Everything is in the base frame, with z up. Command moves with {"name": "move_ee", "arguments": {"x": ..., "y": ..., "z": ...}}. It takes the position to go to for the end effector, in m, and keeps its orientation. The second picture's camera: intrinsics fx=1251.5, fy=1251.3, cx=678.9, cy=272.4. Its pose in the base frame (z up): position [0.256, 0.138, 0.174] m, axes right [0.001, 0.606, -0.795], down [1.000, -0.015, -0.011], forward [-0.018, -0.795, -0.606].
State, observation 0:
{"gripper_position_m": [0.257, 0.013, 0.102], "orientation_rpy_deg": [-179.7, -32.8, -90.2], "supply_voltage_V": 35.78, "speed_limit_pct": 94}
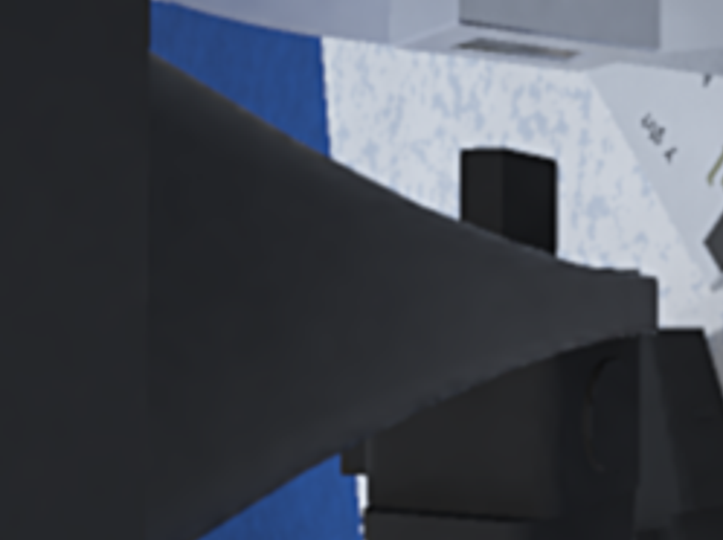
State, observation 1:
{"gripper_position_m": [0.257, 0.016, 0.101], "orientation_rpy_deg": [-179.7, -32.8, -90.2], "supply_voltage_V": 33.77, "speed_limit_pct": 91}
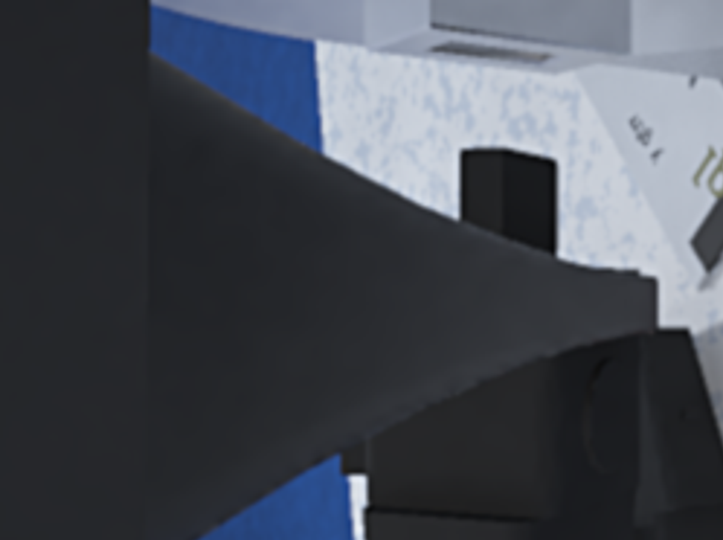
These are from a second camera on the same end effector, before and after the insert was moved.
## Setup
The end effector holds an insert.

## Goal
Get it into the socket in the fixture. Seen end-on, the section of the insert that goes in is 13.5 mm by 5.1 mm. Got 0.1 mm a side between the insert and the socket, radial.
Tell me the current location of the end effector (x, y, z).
[0.257, 0.016, 0.101]

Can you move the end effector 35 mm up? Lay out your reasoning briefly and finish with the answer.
Now at [0.257, 0.016, 0.101]
Move by [0.000, 0.000, 0.035]
x: 0.257 + 0.000 = 0.257
y: 0.016 + 0.000 = 0.016
z: 0.101 + 0.035 = 0.136
Answer: {"name": "move_ee", "arguments": {"x": 0.257, "y": 0.016, "z": 0.136}}

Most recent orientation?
[-179.7, -32.8, -90.2]
